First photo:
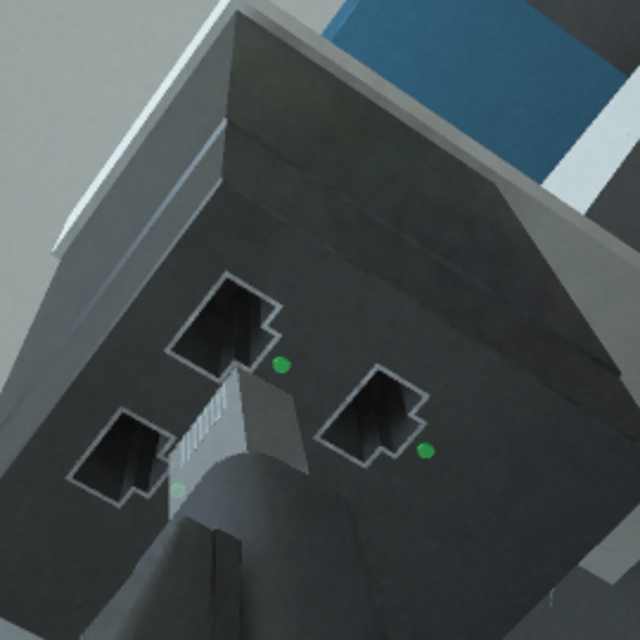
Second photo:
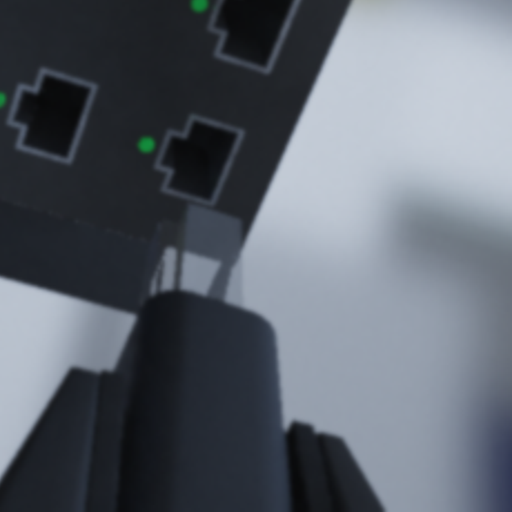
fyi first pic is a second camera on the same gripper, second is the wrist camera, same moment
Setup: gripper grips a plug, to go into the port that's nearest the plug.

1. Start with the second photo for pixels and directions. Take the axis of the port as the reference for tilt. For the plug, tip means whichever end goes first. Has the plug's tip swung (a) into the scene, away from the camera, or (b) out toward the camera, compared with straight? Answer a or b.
b
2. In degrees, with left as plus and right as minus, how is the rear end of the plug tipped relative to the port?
+5°
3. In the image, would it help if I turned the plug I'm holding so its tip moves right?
No
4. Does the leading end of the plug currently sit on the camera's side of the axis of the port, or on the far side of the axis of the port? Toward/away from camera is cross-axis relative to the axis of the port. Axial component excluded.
Far side
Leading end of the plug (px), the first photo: (230, 424)
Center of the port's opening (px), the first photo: (222, 328)
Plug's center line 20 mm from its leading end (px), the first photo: (248, 602)
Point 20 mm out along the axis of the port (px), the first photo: (214, 454)
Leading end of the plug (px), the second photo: (198, 246)
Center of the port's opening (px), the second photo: (202, 161)
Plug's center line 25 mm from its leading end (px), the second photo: (185, 461)
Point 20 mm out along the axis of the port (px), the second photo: (209, 256)
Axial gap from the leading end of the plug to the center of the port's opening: 1.69 cm
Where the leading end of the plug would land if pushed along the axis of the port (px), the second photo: (194, 167)
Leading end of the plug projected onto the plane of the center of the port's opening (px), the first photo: (235, 323)
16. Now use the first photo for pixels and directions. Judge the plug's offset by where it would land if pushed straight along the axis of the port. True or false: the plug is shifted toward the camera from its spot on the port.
True
